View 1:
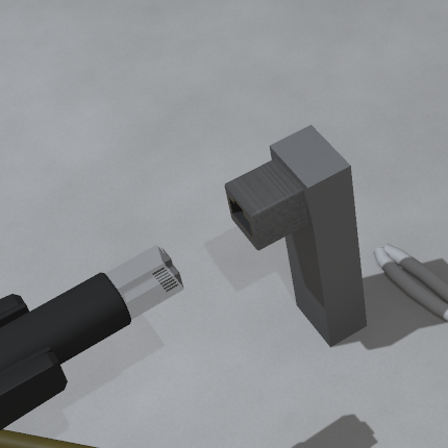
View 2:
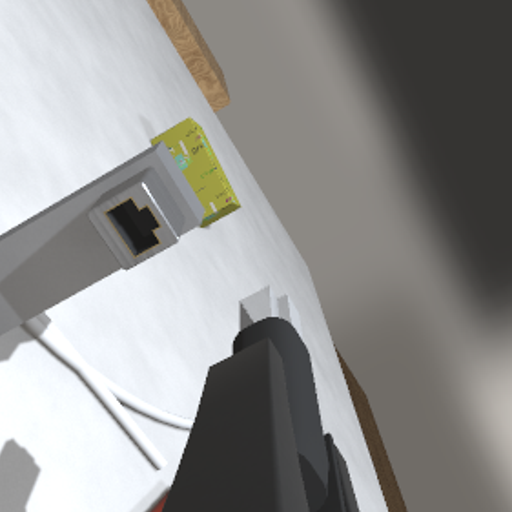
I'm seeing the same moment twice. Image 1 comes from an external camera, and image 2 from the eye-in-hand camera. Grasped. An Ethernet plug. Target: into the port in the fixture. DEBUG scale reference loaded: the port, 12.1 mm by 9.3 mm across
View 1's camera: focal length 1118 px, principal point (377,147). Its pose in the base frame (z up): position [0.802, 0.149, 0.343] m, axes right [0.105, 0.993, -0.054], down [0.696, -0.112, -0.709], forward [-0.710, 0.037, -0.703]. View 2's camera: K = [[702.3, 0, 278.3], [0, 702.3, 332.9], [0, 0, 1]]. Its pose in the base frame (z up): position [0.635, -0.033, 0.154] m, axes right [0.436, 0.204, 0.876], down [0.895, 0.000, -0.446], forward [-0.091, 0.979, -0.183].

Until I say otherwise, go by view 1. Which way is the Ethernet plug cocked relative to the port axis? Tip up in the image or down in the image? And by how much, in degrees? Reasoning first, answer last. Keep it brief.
Tip at (170,266)
30 mm back along its center line: (61,328)
If it were straight, that would be at (59,325)
The difference has a component of 4.1 px down in the image
At about 4.16 px/mm, that's 4.1 / 4.16 = 1.0 mm
Its back end leans asin(1.0 / 30) = 2° that way, so its tip points up in the image
Answer: up, 2°
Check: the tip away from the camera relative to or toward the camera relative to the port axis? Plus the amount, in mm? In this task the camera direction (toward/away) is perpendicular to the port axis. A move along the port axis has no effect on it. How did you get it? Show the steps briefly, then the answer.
View 1: tip at (170,266), port at (240,217)
View 2: tip at (268,315), port at (132,228)
Let g be the gap along the axis, d the offset away from view 1's camera, and s the offset downward in view 1
s ≈ 2.9 mm
In view 1 it looks 21.1 mm out along the axis: 0.97 g + 0.24 d = 21.1
In view 2 it looks 31.2 mm across the axis (right is positive): -0.94 d + 0.34 s = 31.2
Solving: g = 29.7 mm, d = -32.1 mm
Answer: toward, 32.1 mm
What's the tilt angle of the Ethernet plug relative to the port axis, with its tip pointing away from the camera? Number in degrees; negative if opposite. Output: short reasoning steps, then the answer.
If it were straight, the Ethernet plug would be seen about 80° from end-on
It's seen about 79° from end-on
Its back end leans 80 - 79 = 1° toward the camera, so its tip points away from the camera
Answer: 1
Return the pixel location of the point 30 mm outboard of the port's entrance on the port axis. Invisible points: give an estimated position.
(146,266)
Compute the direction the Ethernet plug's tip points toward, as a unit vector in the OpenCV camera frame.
[0.80, -0.45, 0.39]
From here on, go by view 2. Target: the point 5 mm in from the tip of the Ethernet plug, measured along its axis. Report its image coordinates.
(269,326)
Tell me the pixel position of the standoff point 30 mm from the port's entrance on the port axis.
(107,273)
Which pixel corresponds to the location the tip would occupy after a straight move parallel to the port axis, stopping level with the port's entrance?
(266,265)
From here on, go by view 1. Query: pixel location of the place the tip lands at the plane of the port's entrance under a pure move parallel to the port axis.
(272,213)
